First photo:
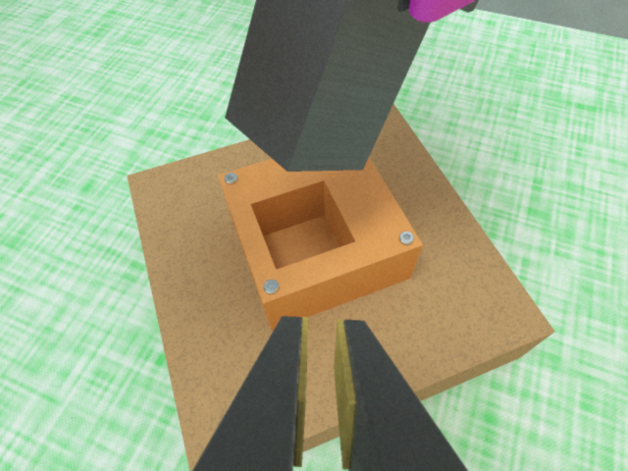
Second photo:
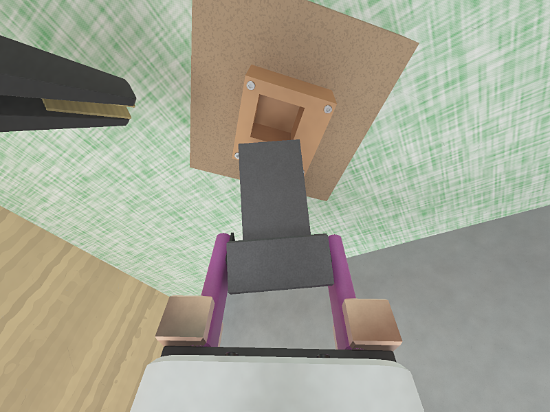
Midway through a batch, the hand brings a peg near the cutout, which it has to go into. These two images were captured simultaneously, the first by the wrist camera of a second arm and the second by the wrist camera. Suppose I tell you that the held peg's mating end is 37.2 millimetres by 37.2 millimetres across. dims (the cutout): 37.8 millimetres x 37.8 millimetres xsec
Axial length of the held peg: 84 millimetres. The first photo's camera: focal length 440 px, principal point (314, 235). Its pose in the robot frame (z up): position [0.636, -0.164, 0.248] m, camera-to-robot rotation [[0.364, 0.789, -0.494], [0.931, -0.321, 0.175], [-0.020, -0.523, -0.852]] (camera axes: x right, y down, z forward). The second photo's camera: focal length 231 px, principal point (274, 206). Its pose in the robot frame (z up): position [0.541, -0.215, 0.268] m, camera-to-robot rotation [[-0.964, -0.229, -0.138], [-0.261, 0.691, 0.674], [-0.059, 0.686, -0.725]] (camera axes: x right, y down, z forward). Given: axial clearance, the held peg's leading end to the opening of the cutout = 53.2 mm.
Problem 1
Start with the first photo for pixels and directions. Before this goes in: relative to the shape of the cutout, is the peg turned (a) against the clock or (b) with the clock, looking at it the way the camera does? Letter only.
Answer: a

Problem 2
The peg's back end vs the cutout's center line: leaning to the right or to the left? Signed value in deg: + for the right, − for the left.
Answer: 23

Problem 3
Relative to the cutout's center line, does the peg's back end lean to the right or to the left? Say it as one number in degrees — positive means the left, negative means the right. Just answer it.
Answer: -23

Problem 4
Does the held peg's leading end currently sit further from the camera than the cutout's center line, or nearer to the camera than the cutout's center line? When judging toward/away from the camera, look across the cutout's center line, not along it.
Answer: nearer
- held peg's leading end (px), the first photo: (295, 144)
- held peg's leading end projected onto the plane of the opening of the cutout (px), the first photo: (301, 225)
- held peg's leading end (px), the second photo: (269, 155)
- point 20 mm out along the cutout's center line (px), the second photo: (274, 134)
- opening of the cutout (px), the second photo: (276, 123)
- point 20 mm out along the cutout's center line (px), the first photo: (299, 196)

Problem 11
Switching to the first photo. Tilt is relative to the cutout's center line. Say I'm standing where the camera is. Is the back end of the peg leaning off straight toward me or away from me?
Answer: Away
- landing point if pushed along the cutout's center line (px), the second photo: (274, 122)
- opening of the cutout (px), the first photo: (301, 222)
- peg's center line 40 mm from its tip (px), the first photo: (336, 29)
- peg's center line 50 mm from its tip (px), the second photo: (275, 228)

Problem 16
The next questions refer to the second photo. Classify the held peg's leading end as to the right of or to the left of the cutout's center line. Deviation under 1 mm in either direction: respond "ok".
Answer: left
